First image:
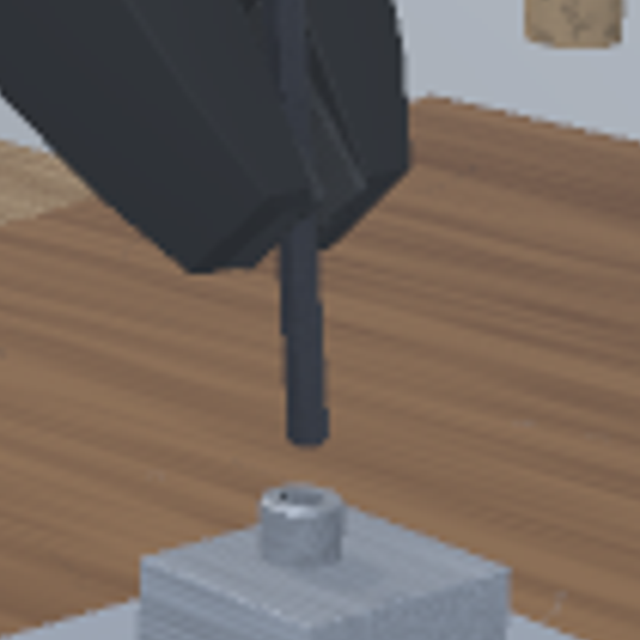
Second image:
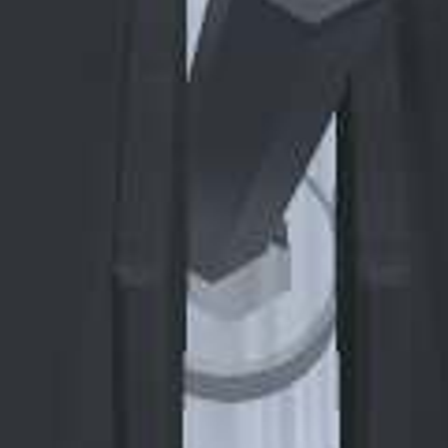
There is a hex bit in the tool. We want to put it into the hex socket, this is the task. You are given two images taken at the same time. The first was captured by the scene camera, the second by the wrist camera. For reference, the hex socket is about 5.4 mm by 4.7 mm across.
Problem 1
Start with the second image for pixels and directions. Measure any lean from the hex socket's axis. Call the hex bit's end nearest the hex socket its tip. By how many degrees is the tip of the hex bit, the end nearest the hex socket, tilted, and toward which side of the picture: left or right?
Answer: 3° to the left
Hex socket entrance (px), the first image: [302, 497]
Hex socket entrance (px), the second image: [228, 256]
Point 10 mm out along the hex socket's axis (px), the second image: [226, 199]
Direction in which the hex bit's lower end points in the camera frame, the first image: [0.06, 0.98, 0.19]
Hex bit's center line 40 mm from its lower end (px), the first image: [288, 84]
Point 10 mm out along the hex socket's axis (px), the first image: [306, 409]
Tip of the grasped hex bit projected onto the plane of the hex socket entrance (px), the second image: [214, 257]
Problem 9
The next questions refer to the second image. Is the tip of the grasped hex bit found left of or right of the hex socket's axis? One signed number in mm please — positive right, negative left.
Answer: -1
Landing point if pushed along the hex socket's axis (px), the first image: [306, 496]
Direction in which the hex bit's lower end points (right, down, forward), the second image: [-0.06, 0.28, 0.96]
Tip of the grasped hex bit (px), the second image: [212, 223]
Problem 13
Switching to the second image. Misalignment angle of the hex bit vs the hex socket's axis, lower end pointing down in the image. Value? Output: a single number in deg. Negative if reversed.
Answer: -5
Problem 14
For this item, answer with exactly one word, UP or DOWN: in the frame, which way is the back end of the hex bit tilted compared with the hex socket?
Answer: DOWN
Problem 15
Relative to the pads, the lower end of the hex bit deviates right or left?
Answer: Left
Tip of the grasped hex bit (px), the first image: [308, 443]
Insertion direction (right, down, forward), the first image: [-0.04, 0.98, 0.21]
